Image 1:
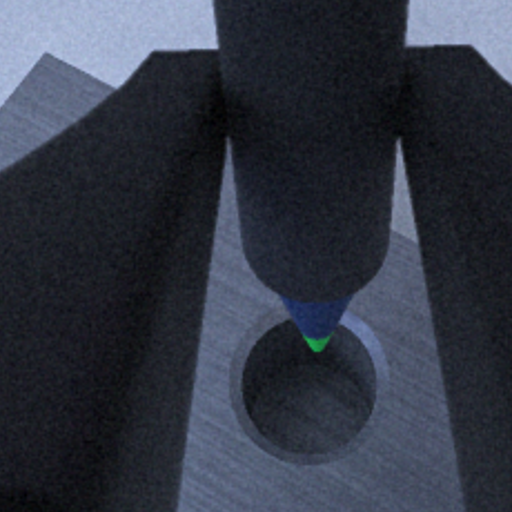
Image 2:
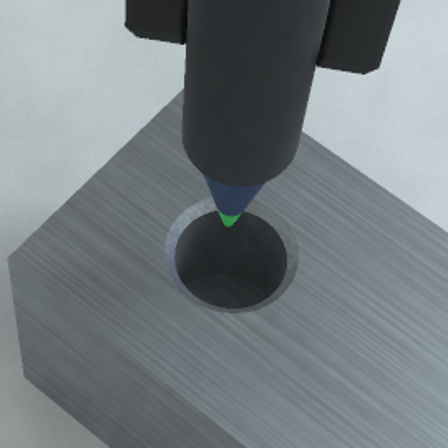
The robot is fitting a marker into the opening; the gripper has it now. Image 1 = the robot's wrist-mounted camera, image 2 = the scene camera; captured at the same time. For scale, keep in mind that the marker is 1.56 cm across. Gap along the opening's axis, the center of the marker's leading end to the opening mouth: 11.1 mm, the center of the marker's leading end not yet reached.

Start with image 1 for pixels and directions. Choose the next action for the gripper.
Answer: Tilt the marker's rear end 6.0 degrees to the near side, pivoting on its leading end. Shift the marker 1.1 mm left and 0.9 mm to the near side. Then slide it straight in.
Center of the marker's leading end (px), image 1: x=317, y=346
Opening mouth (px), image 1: x=309, y=379
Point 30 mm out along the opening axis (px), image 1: x=306, y=300
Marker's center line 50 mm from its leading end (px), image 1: x=313, y=117
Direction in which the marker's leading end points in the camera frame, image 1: [0.02, 0.66, 0.75]
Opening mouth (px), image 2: x=231, y=253
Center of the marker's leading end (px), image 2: x=228, y=221
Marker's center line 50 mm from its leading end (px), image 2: x=252, y=48
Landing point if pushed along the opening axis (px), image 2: x=223, y=256
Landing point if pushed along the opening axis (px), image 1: x=317, y=372
